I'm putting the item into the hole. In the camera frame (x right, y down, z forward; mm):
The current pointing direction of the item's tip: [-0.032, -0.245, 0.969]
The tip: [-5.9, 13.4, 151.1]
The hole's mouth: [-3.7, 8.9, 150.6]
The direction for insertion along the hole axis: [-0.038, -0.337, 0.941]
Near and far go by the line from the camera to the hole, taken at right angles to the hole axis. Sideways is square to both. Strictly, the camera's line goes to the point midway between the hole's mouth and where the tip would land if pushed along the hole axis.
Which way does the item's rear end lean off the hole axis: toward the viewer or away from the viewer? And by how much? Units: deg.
6 deg toward
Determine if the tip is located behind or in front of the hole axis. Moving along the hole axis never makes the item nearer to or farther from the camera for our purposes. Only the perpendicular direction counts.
behind
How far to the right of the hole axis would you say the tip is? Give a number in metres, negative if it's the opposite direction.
-0.0023
